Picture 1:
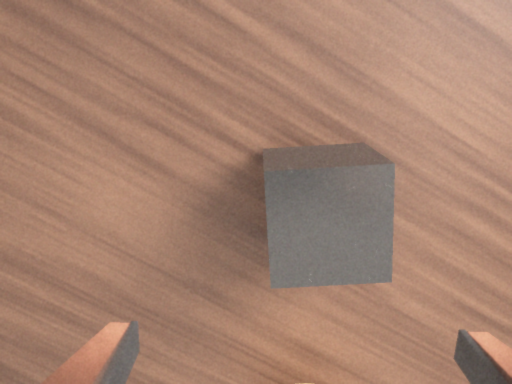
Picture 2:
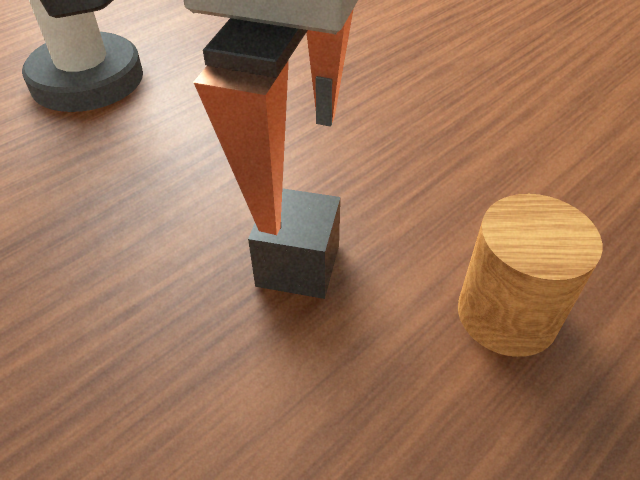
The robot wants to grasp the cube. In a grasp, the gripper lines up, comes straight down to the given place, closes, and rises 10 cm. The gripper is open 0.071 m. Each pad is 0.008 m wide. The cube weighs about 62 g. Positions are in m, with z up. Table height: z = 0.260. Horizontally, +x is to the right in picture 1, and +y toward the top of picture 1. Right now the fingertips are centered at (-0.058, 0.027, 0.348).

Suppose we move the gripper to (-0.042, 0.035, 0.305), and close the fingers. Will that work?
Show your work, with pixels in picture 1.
Open fingertips: (223, 230) and (447, 236)
Their height above the table: 0.045 m
Way in: clear.
Between the pads: nothing. They close 0.004 m short of it.
Answer: No.

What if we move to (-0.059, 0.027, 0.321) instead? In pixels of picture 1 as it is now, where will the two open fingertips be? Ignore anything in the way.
(162, 279) and (411, 286)

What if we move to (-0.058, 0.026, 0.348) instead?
(139, 340) and (455, 348)

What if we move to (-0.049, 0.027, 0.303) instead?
(205, 253) and (423, 259)

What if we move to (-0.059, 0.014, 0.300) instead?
(179, 283) and (386, 288)

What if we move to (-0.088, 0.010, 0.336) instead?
(44, 363) and (314, 370)
